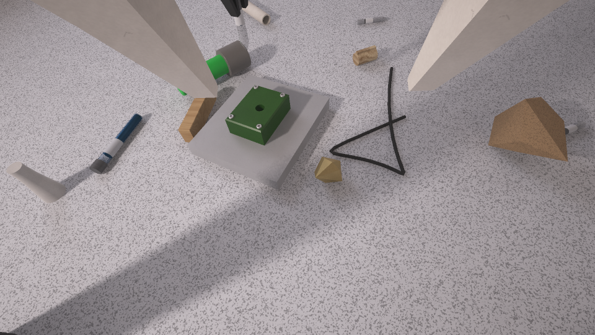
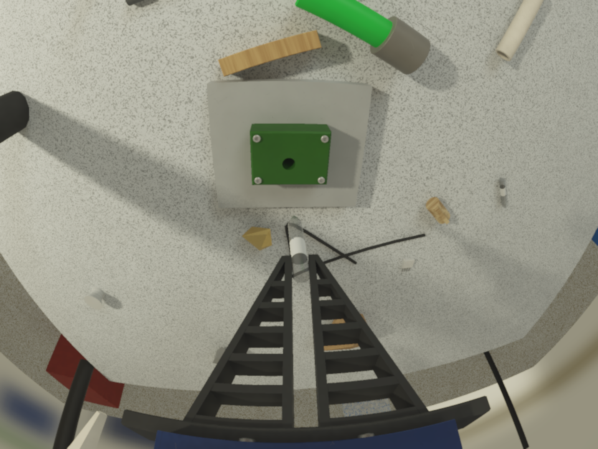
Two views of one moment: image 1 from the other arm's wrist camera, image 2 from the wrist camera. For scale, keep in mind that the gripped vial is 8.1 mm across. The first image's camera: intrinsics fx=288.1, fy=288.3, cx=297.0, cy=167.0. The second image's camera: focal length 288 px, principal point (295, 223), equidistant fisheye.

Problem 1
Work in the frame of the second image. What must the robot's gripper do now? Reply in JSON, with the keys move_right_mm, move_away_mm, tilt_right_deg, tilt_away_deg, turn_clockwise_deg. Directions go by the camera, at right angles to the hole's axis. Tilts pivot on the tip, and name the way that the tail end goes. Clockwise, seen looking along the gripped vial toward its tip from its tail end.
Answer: {"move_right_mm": 0.7, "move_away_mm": -1.0, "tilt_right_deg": -1, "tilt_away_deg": 0, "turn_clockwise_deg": 0}
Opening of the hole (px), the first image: (259, 107)
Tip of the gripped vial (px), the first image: (246, 49)
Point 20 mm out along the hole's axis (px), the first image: (256, 94)
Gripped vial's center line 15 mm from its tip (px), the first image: (242, 34)
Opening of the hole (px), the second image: (288, 164)
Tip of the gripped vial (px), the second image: (293, 216)
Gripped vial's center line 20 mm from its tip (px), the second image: (296, 237)
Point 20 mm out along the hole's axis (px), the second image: (290, 174)
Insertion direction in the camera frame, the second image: [-0.07, -0.58, 0.81]
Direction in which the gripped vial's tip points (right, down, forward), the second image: [-0.08, -0.58, 0.81]
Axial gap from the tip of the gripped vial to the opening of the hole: 75.6 mm
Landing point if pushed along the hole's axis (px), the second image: (288, 165)
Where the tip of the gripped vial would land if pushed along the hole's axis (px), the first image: (260, 108)
